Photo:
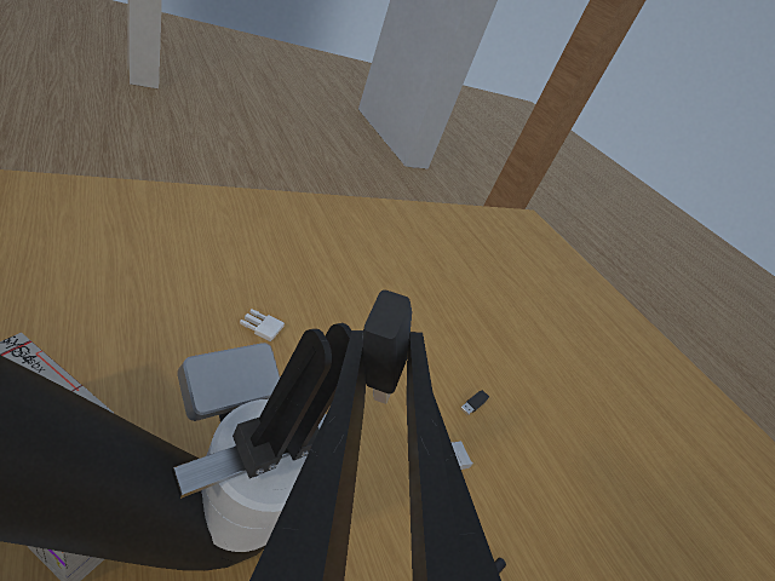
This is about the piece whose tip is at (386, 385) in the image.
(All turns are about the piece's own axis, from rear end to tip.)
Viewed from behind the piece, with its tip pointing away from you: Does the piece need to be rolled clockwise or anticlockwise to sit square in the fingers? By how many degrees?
19 degrees anticlockwise
